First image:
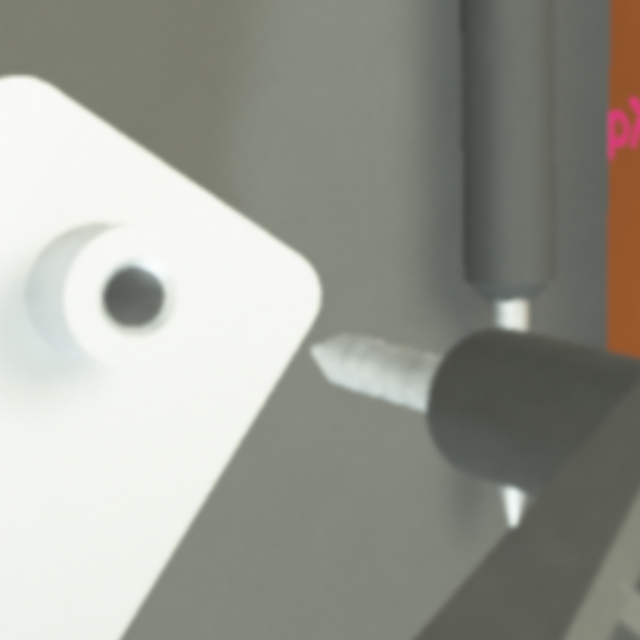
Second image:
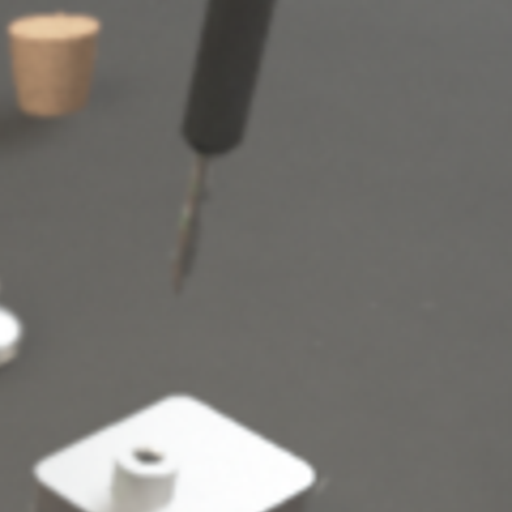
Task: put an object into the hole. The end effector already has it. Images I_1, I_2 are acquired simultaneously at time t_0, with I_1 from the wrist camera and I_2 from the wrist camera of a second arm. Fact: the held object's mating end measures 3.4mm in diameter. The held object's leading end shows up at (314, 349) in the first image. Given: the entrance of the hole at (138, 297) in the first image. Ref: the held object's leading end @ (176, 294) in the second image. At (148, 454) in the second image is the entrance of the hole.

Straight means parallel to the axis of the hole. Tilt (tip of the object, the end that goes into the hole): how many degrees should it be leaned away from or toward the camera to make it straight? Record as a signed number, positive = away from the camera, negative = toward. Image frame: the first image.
-2°

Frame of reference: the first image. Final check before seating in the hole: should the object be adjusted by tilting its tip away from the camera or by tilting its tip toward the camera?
It should be adjusted by tilting its tip 2° toward the camera.

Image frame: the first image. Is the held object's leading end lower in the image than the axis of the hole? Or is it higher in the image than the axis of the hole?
Lower

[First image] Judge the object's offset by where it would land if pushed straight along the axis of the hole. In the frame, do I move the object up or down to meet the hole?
up
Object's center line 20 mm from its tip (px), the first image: (450, 388)
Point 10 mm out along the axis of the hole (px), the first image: (194, 304)
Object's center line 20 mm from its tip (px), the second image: (202, 174)
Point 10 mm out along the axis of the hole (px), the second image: (155, 405)
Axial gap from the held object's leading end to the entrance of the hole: 29.7 mm
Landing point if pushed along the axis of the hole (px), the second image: (151, 448)
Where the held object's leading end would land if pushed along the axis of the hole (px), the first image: (134, 324)
